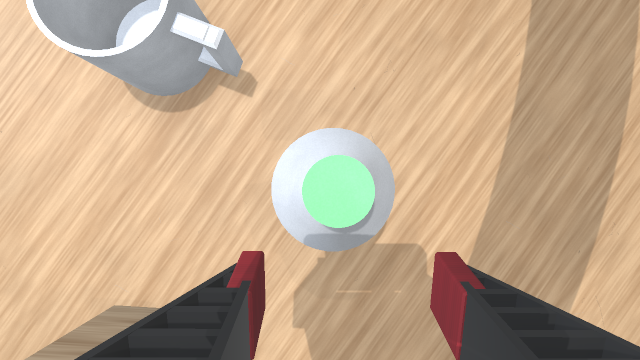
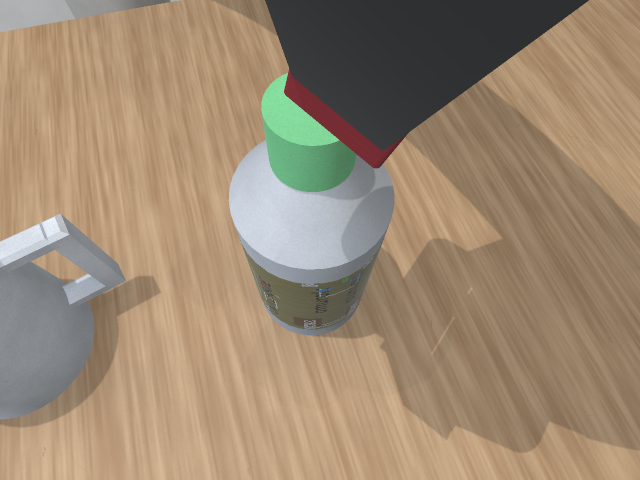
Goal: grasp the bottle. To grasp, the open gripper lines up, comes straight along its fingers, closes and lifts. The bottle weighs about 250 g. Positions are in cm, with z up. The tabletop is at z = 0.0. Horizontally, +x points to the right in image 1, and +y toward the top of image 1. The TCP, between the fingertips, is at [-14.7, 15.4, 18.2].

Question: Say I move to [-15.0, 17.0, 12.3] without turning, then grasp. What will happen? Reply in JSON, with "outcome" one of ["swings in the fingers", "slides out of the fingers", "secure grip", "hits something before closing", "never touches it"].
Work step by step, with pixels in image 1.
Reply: Open fingertips: [274, 209] and [384, 210]
Their height above the table: 12.3 cm
Way in: clear.
The fingers overlap it by 2.4 cm from their tips.
Width at the pads: 2.7 cm
Once gripped, the pads press on it about 5° from head-on.
Weight: about 250 g
Center of mass: [330, 188]
The pads can hold that.
Answer: {"outcome": "secure grip"}
